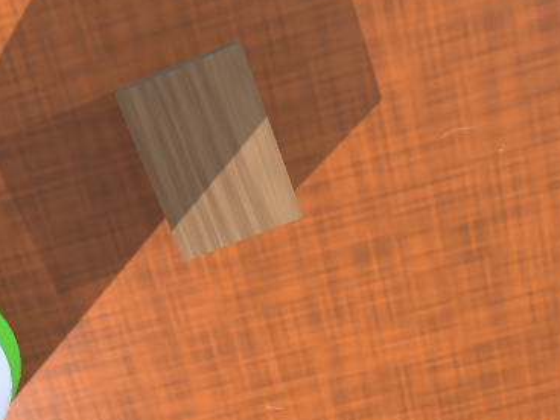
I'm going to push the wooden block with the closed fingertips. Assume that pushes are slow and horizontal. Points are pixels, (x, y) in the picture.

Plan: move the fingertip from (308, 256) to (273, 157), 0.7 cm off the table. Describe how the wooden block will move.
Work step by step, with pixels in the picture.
In the picture, it goes mostly up.
The center of mass is at (208, 150).
The push's line passes right of the center of mass.
Pushing up, right of the center of mass, turns it counterclockwise.
Answer: It slides, and turns counterclockwise by about 15° (seen from above).
